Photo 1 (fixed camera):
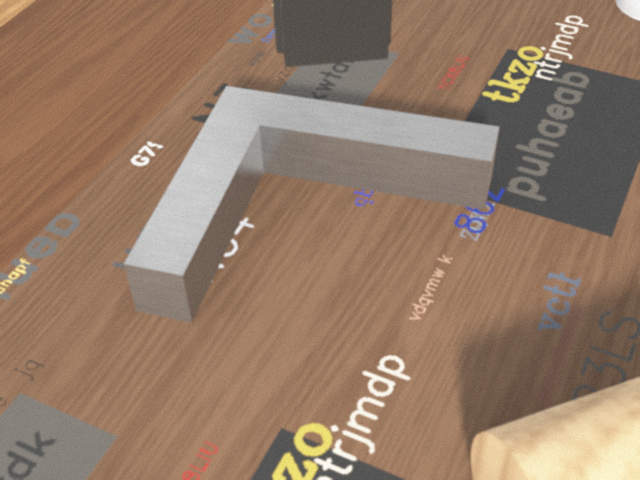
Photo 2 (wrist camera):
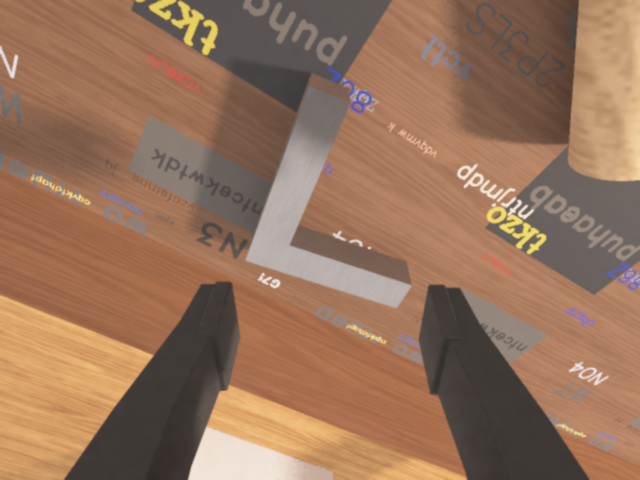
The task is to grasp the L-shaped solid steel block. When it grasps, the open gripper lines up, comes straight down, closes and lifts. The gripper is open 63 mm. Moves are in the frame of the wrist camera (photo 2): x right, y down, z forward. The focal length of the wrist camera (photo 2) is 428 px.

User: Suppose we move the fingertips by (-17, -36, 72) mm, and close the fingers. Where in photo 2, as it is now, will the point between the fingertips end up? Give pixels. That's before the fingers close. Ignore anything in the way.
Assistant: (293, 217)

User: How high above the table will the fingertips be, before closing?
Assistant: 5 mm

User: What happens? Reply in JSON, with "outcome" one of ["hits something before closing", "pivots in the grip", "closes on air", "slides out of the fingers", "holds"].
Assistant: {"outcome": "holds"}

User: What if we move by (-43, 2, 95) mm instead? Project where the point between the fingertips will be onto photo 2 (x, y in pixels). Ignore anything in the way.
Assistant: (248, 286)

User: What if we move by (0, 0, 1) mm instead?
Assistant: (329, 311)

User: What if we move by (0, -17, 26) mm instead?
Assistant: (327, 258)

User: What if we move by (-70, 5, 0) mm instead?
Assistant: (122, 326)
